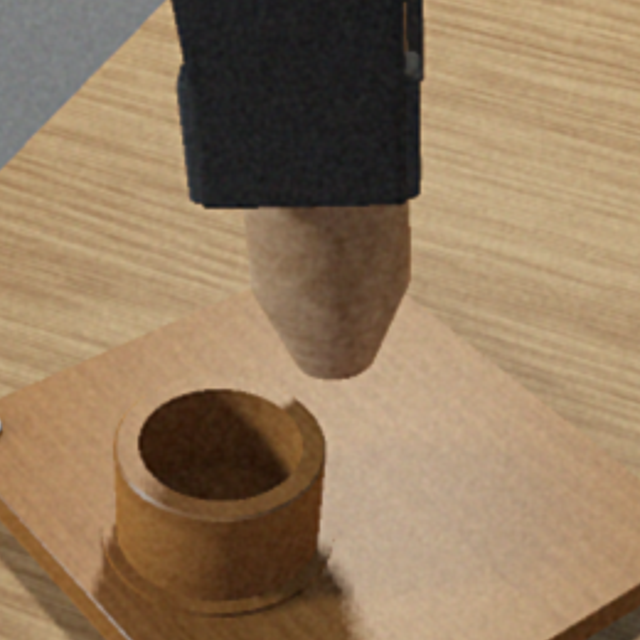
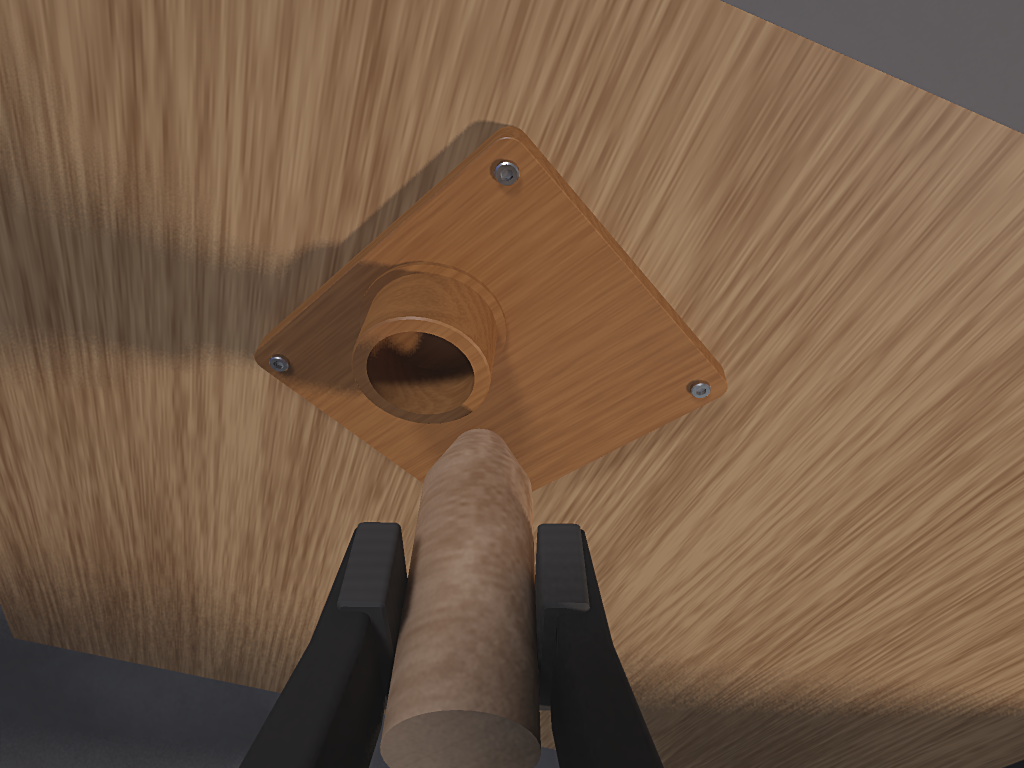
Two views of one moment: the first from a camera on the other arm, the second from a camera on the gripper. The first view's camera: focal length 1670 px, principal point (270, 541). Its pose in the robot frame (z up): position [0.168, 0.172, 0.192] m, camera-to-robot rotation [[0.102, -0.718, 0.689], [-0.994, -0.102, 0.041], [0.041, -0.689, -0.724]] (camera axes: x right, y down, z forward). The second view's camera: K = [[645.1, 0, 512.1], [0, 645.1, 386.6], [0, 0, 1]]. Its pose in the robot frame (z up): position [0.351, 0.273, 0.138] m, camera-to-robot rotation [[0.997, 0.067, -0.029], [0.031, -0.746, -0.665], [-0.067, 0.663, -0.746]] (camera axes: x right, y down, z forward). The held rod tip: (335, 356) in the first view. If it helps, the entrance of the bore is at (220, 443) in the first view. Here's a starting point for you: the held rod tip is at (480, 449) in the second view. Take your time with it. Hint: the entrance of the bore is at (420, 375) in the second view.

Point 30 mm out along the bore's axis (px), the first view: (225, 258)
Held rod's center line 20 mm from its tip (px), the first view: (327, 226)
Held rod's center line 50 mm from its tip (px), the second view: (465, 676)
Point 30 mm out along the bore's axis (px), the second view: (389, 492)
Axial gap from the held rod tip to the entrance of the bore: 6.2 mm
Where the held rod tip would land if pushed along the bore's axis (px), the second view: (483, 428)
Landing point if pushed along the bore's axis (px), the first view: (331, 390)
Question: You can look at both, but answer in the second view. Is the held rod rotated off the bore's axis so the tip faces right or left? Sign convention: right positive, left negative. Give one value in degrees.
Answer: -2.3
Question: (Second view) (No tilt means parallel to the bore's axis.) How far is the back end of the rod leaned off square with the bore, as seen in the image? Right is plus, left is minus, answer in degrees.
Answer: 2.3°
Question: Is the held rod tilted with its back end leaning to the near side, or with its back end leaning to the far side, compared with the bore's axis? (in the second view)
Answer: Near side
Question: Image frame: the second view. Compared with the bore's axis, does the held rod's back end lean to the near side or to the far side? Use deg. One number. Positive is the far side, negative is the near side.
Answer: -7.5
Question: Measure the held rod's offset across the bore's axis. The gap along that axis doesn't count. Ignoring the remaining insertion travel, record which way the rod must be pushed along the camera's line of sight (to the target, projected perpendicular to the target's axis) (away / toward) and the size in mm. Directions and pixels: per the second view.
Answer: Toward, 11.4 mm
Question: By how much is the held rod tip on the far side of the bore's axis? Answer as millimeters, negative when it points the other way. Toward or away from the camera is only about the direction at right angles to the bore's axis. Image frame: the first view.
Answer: +11.7
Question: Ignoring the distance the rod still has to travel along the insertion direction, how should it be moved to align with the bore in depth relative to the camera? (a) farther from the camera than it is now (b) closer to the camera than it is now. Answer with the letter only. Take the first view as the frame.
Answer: b
